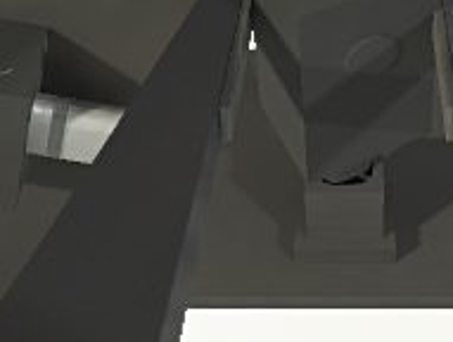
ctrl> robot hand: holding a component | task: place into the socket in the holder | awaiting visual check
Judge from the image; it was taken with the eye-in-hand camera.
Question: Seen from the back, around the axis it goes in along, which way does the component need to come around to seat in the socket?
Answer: Clockwise

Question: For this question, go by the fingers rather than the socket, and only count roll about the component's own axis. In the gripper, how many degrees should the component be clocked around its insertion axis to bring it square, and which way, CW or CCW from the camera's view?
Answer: 27.2° CW

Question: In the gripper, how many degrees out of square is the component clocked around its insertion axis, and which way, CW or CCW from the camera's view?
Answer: 27.2° CCW
